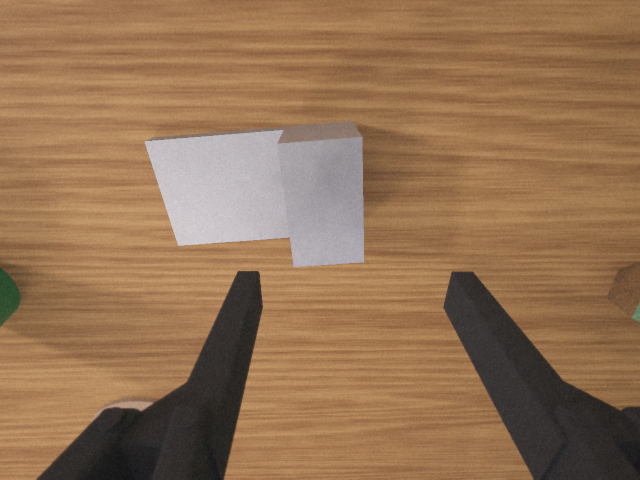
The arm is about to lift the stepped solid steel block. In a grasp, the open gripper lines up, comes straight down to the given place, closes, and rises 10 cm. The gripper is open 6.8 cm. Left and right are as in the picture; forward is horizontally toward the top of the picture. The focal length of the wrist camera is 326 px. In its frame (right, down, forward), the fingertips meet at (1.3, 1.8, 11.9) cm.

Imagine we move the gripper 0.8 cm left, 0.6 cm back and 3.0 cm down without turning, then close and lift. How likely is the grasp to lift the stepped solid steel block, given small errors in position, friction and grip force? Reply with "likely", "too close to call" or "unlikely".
unlikely
